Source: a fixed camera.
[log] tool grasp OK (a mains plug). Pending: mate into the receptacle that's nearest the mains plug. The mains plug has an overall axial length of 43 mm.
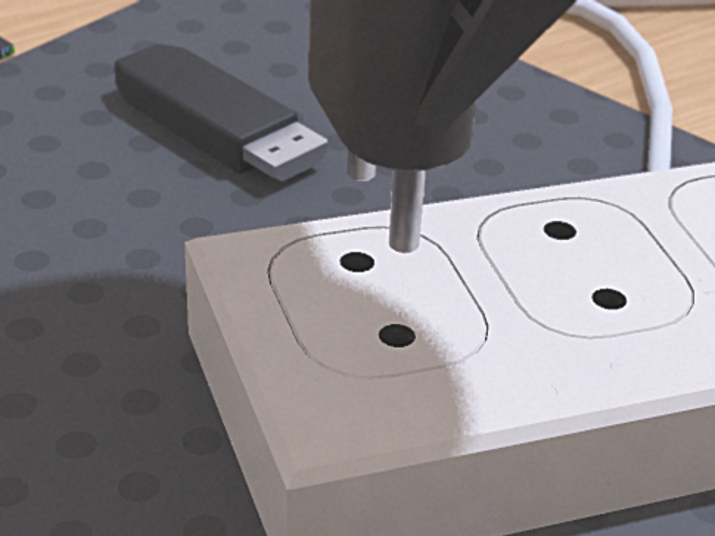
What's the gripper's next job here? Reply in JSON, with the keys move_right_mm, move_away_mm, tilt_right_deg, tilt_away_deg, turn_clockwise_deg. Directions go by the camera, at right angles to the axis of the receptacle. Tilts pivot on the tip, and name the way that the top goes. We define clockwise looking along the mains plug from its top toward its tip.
{"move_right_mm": 0.0, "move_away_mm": -0.4, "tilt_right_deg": 0, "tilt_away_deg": 0, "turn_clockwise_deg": 0}
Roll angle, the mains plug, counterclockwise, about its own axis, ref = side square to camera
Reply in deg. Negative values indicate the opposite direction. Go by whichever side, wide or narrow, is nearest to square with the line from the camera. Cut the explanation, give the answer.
21
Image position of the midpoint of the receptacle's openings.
(376, 297)
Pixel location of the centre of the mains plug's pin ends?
(381, 209)
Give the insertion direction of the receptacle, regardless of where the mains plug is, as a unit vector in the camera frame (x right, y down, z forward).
[-0.07, 0.73, 0.68]
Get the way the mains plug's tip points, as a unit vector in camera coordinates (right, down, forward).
[-0.07, 0.74, 0.67]
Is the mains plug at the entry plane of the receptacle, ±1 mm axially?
no
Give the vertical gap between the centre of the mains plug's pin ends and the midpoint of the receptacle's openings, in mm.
15.8 mm
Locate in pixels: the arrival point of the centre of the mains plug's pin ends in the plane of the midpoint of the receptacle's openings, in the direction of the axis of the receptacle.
(376, 296)
